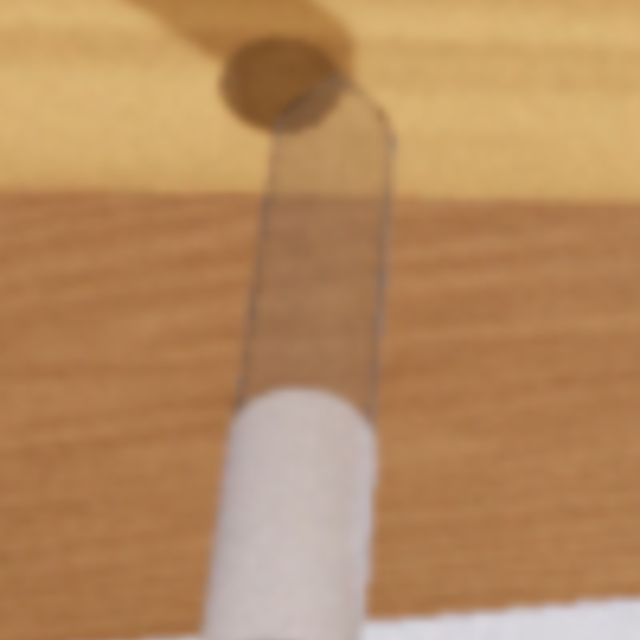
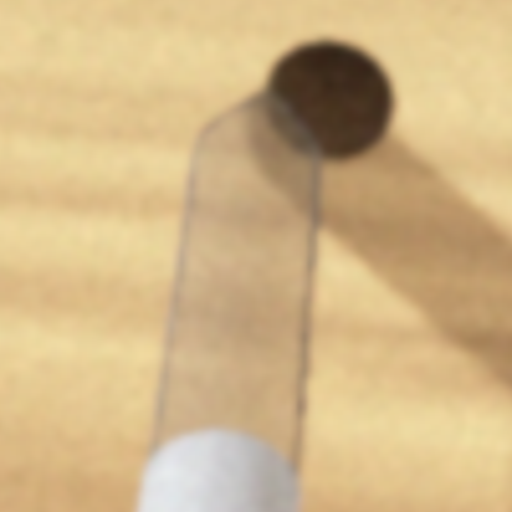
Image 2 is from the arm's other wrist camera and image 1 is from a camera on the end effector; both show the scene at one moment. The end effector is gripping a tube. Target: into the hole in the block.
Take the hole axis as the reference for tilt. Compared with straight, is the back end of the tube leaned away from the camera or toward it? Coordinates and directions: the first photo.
Toward the camera
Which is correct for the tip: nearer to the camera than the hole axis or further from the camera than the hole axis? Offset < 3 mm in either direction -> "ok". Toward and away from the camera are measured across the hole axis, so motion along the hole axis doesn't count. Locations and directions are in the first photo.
ok
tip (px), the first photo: (341, 84)
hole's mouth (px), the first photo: (280, 86)
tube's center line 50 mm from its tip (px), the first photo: (300, 461)
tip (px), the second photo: (263, 103)
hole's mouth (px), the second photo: (329, 101)
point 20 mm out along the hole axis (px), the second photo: (306, 219)
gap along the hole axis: 0 mm
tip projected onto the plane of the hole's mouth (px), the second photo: (263, 101)
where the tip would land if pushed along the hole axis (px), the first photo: (341, 82)
